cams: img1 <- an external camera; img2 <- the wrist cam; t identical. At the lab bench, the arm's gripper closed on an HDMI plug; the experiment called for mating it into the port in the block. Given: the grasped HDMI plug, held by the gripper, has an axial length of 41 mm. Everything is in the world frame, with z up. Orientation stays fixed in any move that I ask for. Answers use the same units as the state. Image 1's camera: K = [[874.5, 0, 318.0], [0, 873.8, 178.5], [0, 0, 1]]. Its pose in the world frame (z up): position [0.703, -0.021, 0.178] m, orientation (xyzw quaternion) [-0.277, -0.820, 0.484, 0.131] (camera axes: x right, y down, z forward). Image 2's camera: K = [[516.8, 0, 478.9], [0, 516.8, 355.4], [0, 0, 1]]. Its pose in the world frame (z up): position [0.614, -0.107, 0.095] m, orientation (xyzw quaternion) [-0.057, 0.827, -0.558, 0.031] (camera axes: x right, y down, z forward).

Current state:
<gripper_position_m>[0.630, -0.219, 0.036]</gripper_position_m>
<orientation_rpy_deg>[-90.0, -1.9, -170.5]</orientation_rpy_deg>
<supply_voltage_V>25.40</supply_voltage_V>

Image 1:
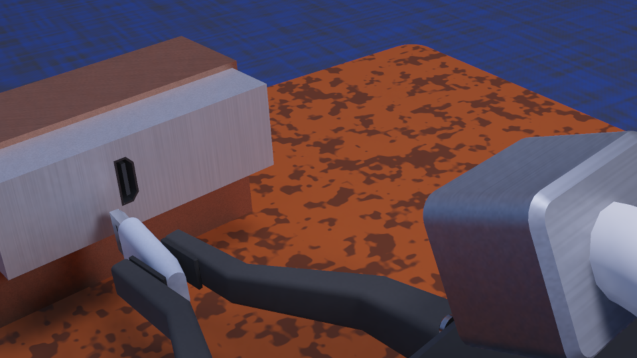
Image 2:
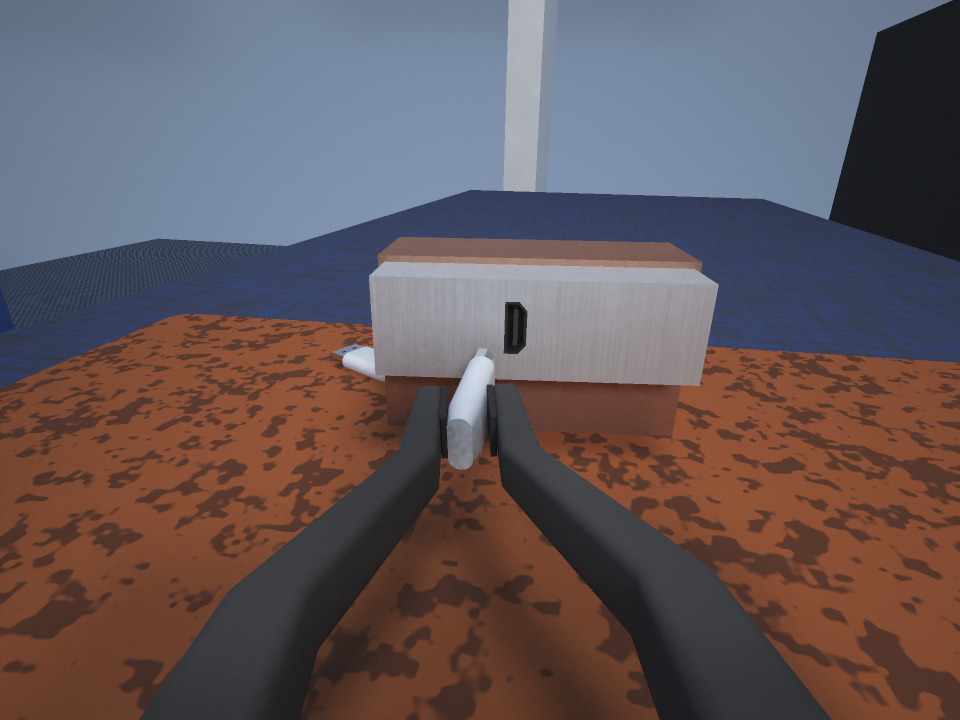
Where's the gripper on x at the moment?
0.630 m
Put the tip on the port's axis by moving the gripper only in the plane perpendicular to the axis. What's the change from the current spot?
[-0.008, -0.001, 0.011]
